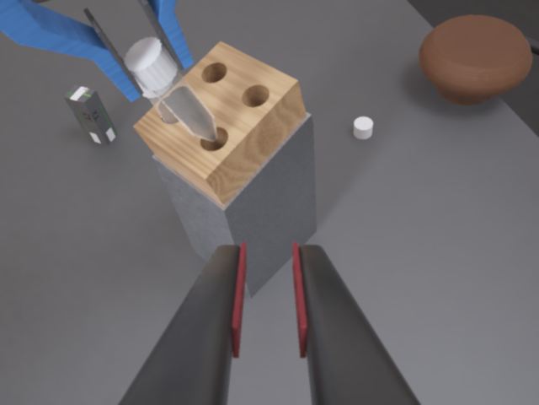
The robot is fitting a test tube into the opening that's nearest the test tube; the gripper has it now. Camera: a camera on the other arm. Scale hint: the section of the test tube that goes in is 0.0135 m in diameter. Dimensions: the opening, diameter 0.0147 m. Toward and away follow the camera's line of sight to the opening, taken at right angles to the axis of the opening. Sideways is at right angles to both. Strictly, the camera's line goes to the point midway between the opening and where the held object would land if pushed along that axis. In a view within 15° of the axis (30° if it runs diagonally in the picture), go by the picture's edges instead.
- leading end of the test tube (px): [214, 138]
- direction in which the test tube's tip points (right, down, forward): [0.36, 0.42, 0.83]
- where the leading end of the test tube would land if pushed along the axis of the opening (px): [214, 139]
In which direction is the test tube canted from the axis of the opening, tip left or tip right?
right
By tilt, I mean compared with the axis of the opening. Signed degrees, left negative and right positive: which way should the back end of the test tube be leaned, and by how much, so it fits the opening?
+8°
